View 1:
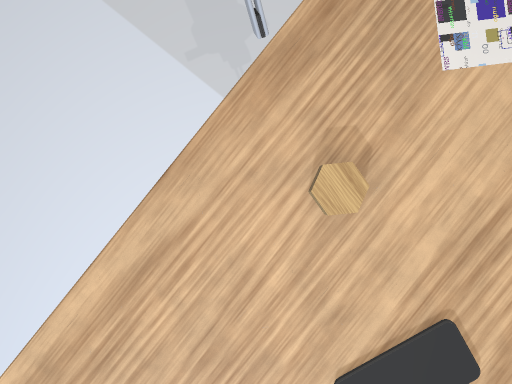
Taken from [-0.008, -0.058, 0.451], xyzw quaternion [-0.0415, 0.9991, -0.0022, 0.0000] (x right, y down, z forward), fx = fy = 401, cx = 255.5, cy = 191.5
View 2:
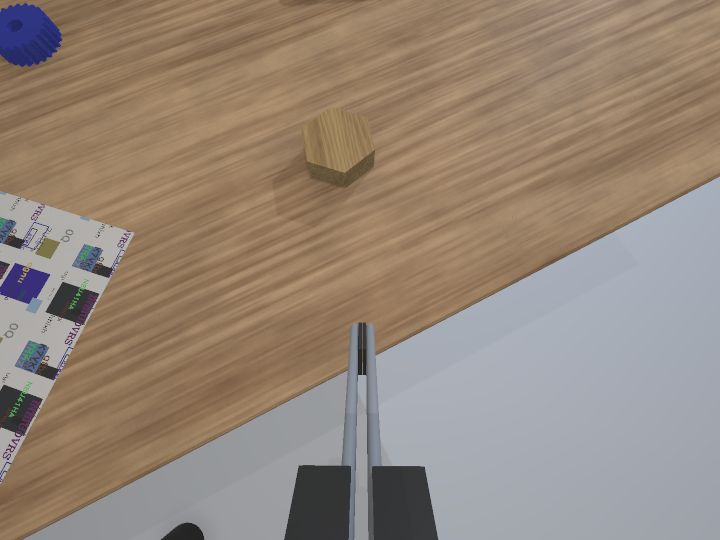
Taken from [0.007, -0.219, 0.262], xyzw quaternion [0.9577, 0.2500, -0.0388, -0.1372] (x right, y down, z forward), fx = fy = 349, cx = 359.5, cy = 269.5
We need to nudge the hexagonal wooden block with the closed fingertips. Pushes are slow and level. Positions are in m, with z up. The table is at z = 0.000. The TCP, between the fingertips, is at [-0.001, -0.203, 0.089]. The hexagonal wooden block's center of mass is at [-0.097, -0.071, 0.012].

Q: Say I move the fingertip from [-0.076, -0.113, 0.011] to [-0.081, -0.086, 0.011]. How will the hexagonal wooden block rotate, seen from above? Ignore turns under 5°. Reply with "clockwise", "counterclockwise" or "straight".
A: counterclockwise
